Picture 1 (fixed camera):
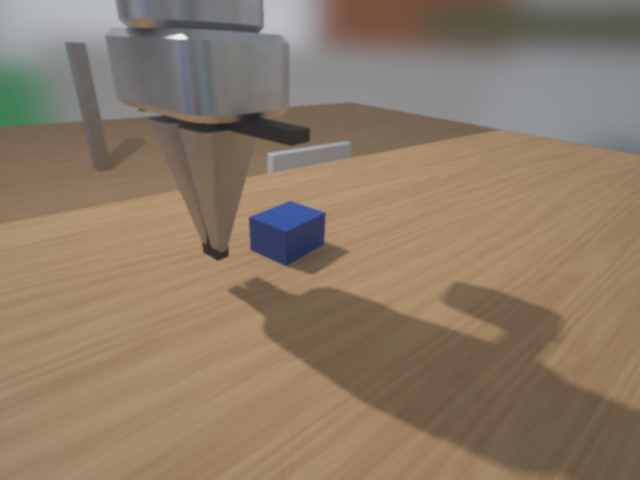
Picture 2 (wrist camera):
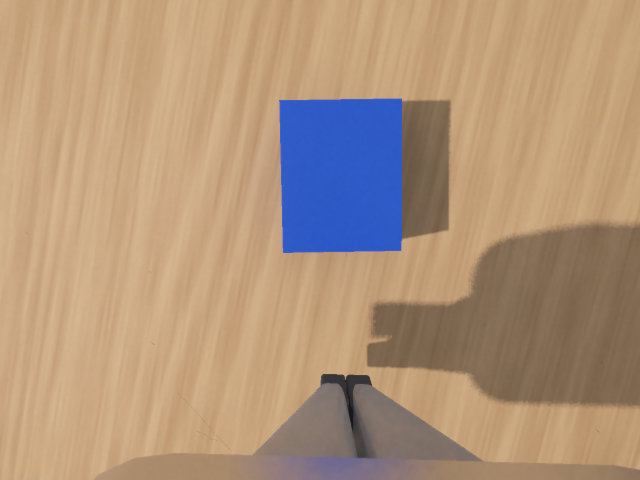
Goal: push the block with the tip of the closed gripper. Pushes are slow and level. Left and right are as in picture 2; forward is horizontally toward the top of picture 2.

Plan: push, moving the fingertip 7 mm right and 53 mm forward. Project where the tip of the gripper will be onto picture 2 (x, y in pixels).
(371, 214)

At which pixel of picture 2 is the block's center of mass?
(339, 178)

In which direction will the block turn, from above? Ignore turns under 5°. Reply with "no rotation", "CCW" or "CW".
CCW

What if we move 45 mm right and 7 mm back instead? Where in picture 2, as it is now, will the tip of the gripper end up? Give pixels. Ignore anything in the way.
(490, 409)

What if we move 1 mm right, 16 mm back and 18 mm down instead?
(344, 409)

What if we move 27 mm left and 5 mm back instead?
(255, 404)

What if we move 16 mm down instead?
(342, 368)
